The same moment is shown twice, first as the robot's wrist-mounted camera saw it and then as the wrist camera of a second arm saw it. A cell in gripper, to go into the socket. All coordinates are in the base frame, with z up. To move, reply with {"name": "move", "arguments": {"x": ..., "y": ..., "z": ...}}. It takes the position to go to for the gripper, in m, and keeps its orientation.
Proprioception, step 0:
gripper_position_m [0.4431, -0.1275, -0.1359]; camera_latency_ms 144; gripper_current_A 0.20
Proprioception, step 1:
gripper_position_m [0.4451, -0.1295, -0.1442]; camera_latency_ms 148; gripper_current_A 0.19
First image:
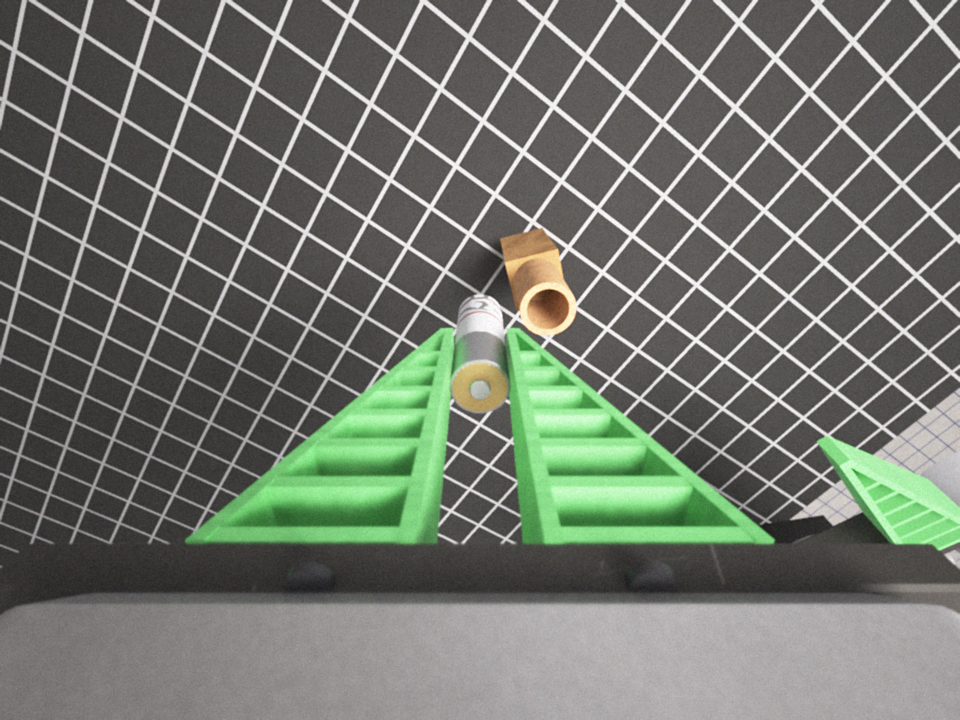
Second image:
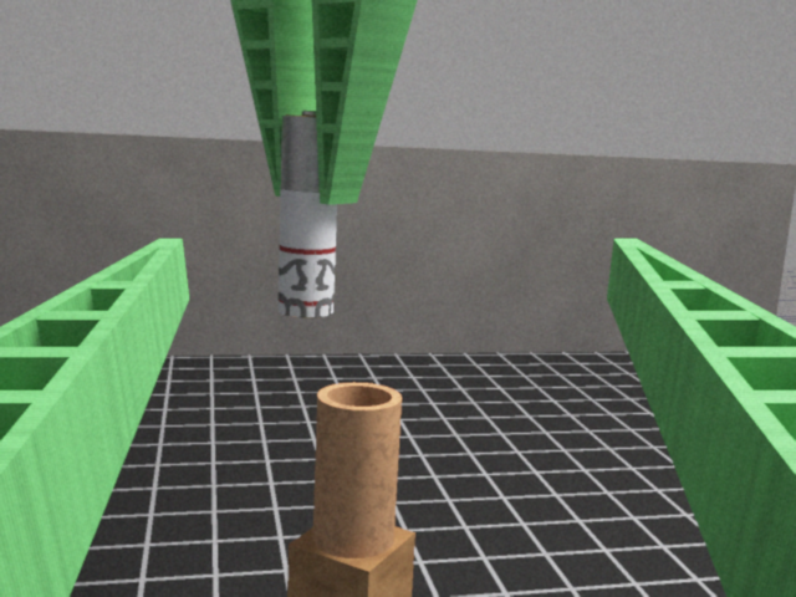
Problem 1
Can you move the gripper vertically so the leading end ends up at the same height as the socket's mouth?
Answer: {"name": "move", "arguments": {"x": 0.4451, "y": -0.1295, "z": -0.1595}}

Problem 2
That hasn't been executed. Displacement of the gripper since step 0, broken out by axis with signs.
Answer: [0.0020, -0.0020, -0.0083]

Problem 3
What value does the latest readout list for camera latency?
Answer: 148 ms
